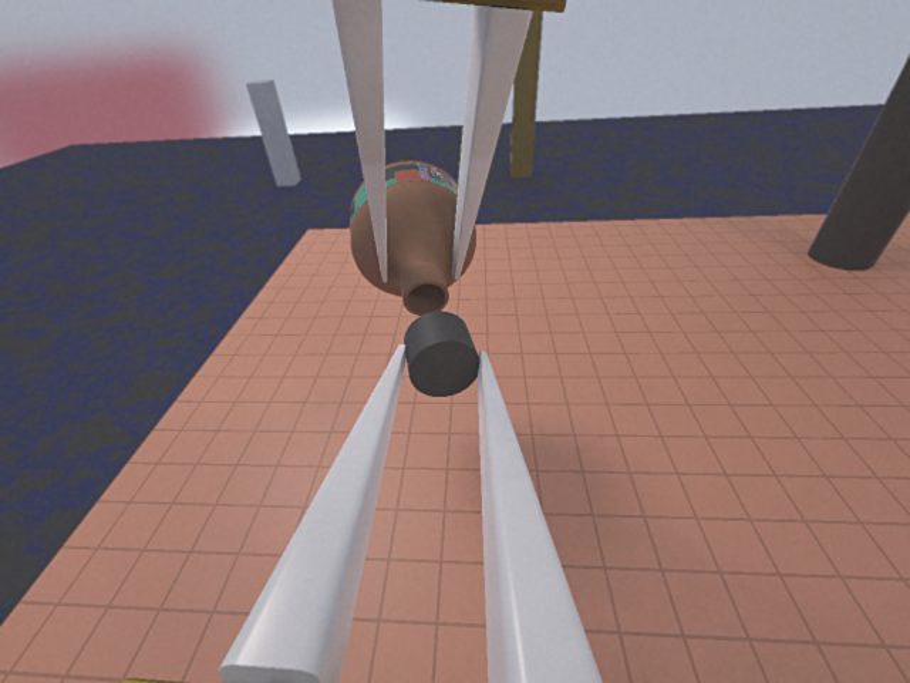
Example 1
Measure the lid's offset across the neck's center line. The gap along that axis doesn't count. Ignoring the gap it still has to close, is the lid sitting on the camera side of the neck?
Yes

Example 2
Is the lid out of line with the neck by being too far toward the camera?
Yes

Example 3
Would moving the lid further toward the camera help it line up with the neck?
No

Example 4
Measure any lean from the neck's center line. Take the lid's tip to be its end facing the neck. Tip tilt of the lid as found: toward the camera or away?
As found, the tip is tilted 9.6° away from the camera.
